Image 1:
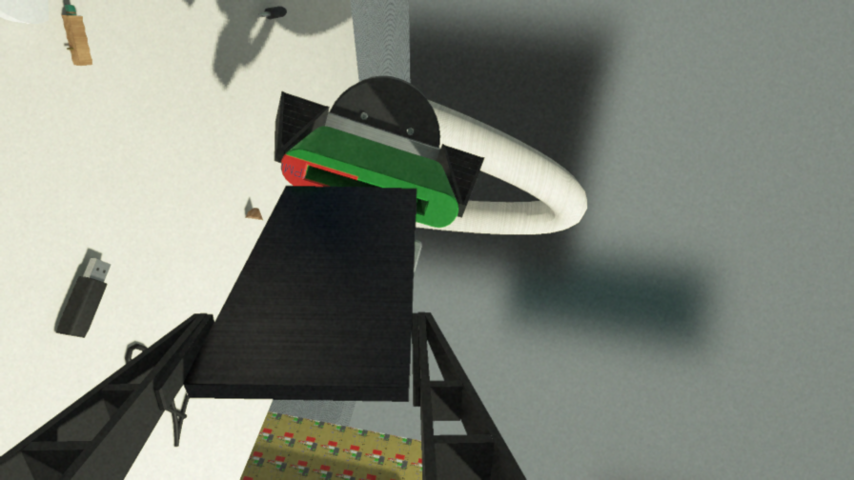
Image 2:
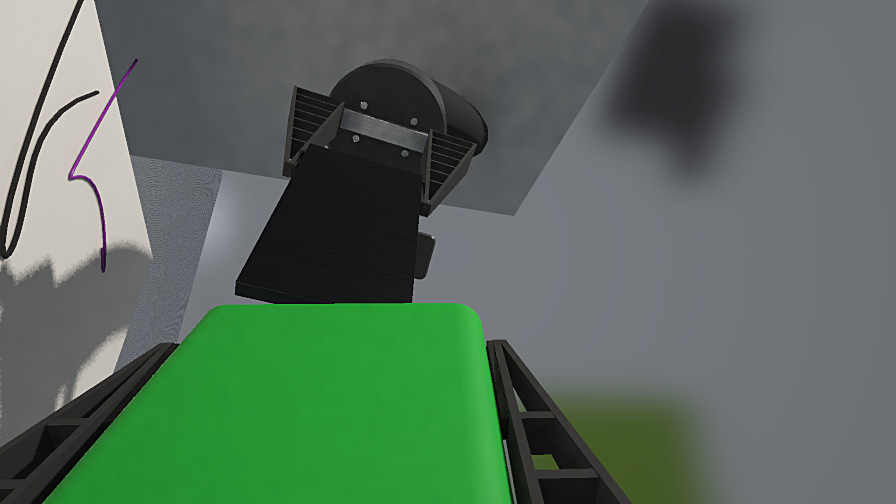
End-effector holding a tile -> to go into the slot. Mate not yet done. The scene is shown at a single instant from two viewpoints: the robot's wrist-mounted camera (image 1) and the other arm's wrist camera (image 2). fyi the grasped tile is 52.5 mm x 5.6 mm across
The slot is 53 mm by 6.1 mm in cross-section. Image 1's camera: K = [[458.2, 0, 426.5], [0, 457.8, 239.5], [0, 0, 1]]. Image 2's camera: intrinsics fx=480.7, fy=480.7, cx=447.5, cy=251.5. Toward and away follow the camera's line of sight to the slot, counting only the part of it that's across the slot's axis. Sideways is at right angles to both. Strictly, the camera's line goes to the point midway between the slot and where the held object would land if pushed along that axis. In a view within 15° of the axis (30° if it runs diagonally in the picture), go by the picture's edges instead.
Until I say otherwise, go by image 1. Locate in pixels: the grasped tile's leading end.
(352, 192)
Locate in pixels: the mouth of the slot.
(366, 190)
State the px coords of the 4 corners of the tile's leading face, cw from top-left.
(285, 185), (417, 187), (416, 200), (287, 197)
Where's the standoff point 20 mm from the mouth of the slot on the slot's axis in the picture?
(363, 203)
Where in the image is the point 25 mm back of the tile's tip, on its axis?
(342, 227)
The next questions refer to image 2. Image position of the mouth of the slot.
(336, 326)
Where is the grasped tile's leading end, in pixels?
(324, 308)
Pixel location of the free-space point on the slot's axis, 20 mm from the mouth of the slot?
(347, 293)
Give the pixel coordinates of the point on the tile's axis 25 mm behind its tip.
(339, 258)
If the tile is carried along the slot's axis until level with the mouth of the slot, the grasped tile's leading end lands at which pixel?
(316, 327)
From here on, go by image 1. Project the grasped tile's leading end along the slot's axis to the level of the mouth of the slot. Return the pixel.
(354, 185)
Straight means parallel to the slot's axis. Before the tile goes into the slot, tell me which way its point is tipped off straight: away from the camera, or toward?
Toward
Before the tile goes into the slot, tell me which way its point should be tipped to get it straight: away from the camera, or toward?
Away
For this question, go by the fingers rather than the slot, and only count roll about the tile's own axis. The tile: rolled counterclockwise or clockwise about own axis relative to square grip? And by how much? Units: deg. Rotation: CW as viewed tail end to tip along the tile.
Counterclockwise, 0.2°
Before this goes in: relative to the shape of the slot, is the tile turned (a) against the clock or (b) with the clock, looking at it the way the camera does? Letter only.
a
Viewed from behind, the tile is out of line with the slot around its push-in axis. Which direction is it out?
Counterclockwise
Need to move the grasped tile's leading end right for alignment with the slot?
Yes
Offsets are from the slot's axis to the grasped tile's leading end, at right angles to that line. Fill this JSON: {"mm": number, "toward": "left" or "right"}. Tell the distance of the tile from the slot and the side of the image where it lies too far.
{"mm": 6, "toward": "left"}
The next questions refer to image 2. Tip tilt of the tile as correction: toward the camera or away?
As correction, the tip should be tilted 14.0° toward the camera.
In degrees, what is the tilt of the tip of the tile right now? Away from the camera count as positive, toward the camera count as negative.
+14.0°
